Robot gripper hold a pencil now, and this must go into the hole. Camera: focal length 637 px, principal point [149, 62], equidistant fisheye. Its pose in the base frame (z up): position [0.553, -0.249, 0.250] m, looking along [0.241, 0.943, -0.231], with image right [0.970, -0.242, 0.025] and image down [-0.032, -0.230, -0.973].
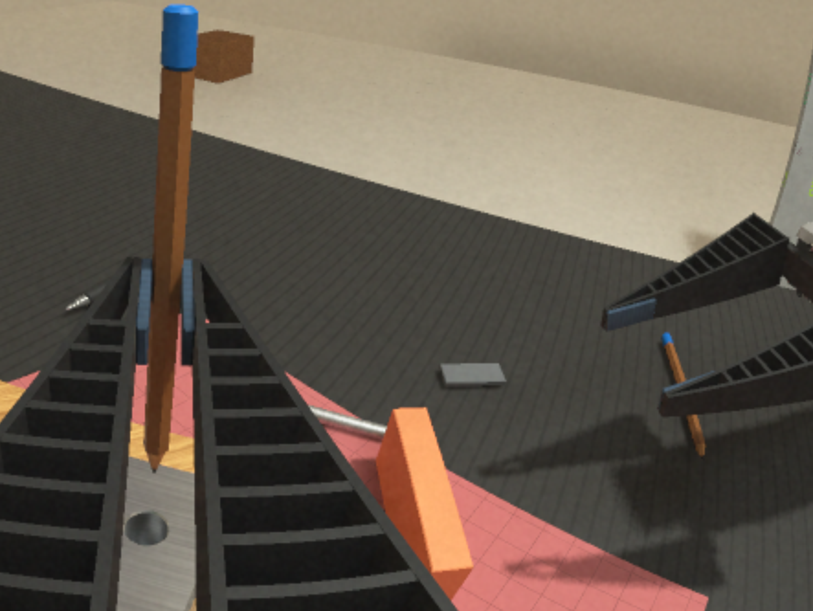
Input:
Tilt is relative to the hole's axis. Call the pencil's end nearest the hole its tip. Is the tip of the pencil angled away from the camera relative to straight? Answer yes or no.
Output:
no
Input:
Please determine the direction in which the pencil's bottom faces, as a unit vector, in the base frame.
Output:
[-0.02, -0.03, -1.00]
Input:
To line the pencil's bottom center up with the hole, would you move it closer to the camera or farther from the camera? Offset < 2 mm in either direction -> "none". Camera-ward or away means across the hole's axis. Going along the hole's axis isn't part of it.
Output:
farther
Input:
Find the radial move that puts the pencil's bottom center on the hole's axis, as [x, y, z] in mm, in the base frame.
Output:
[0.6, 7.7, 0.0]
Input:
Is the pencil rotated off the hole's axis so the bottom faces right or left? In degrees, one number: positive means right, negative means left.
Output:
-0.7
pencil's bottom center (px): [154, 472]
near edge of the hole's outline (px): [145, 544]
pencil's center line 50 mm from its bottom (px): [163, 333]
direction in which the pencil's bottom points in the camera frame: [-0.04, 0.98, 0.20]
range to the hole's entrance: 22.4 cm
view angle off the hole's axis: 34.8 degrees
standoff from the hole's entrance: 39.5 mm
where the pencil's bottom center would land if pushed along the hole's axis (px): [150, 546]
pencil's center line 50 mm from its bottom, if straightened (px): [160, 337]
